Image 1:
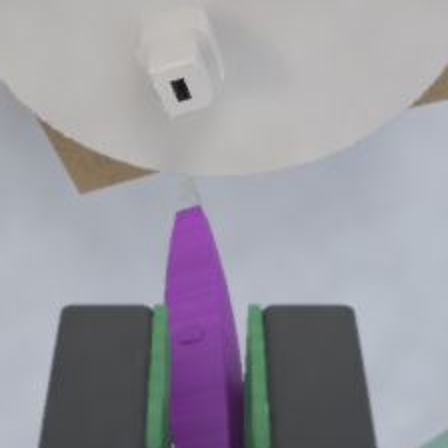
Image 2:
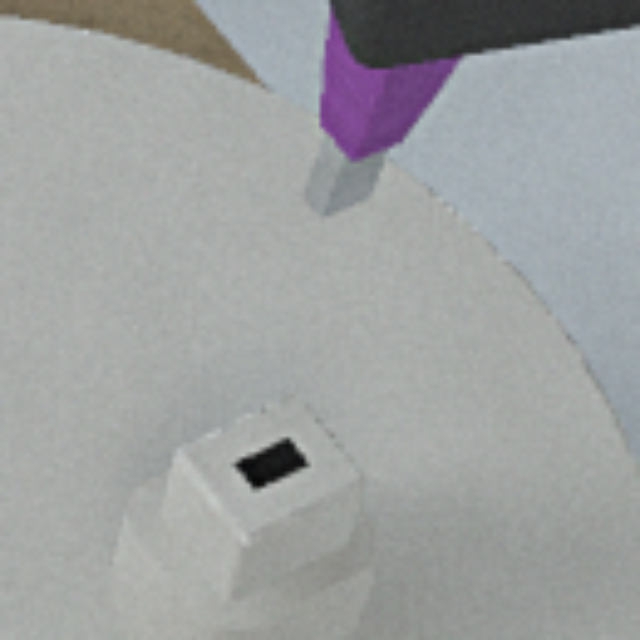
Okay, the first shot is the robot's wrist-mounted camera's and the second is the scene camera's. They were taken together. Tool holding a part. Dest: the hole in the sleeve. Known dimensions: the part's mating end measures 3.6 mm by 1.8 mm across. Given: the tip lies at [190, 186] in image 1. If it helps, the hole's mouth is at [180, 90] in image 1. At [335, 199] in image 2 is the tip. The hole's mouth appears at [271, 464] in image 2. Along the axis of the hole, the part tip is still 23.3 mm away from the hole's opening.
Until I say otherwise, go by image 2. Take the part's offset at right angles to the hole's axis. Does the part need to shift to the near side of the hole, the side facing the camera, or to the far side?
near
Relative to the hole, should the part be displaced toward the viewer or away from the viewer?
Toward the viewer
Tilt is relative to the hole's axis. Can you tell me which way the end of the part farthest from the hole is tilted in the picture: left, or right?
Right
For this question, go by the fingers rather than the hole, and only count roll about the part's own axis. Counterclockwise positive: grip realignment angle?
-19°
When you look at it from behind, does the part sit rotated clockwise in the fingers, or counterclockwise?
counterclockwise
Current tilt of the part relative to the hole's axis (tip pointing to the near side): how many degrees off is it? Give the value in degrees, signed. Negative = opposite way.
5
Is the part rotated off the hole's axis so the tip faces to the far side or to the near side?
near side
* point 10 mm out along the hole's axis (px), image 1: [180, 127]
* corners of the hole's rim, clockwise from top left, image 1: [169, 81], [183, 77], [192, 98], [178, 102]
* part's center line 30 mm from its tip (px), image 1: [206, 388]
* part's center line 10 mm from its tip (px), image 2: [383, 74]
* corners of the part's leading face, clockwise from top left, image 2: [301, 198], [349, 178], [369, 200], [320, 220]
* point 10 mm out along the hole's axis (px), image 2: [300, 362]
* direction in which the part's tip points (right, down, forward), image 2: [-0.21, 0.72, 0.66]
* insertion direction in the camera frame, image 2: [-0.12, 0.68, 0.72]
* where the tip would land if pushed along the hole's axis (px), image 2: [267, 446]
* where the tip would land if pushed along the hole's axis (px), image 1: [189, 90]
